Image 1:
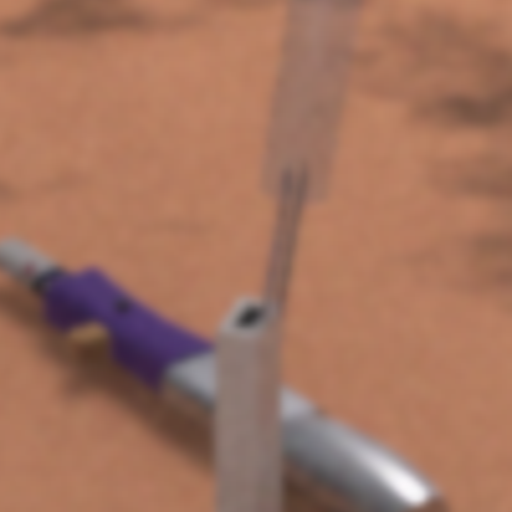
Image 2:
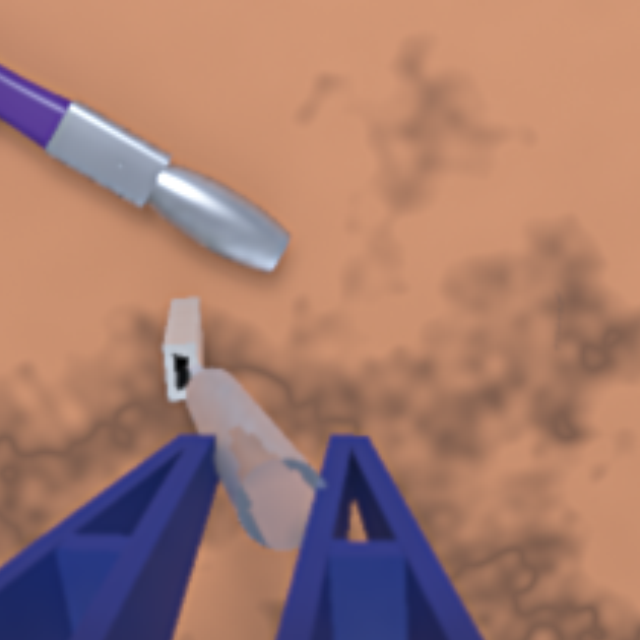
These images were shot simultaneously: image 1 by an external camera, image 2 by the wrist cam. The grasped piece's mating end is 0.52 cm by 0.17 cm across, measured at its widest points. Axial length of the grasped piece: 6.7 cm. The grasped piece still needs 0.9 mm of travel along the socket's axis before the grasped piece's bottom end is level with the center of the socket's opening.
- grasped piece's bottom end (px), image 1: [271, 316]
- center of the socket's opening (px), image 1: [249, 316]
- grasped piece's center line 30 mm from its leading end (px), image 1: [314, 68]
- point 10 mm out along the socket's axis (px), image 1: [250, 236]
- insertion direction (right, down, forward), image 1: [-0.03, 0.96, 0.29]
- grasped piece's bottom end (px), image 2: [201, 377]
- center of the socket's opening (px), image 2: [182, 372]
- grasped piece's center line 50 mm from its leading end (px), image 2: [253, 458]
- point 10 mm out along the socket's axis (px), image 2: [180, 391]
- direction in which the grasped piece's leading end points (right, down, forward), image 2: [-0.33, -0.17, 0.93]
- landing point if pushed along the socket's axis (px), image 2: [201, 375]
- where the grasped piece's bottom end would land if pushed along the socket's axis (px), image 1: [271, 323]
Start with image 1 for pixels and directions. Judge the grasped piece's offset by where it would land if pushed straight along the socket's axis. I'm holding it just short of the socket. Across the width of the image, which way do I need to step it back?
To the left.
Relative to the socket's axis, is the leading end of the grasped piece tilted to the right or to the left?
left
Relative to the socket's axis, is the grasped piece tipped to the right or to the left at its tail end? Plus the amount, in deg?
right, 8.7 degrees
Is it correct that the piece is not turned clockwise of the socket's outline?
Yes
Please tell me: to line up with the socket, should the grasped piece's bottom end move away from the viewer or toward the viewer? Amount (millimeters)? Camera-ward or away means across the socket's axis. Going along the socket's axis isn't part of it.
away, 1.7 mm
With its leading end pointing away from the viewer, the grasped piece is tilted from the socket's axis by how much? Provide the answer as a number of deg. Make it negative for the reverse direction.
-2.8
